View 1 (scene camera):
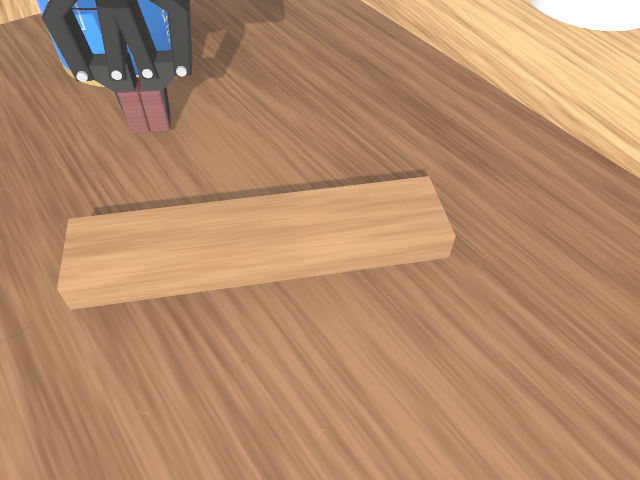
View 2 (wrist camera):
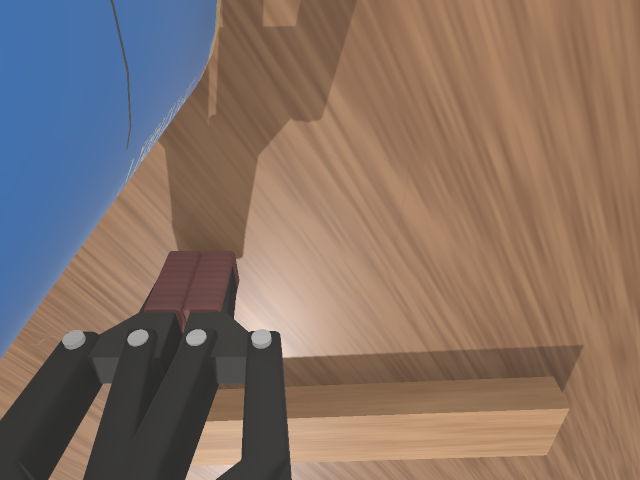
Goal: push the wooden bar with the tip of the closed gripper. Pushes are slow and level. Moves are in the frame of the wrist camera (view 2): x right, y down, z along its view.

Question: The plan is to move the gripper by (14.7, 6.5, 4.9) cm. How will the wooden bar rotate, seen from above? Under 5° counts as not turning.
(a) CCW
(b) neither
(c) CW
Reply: c

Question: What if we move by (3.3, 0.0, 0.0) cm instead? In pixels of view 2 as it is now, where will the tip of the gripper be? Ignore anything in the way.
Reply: (314, 266)

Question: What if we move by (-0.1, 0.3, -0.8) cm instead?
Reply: (196, 278)

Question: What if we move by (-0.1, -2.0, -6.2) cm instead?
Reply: (96, 168)

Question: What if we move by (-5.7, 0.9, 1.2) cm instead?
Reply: (41, 290)
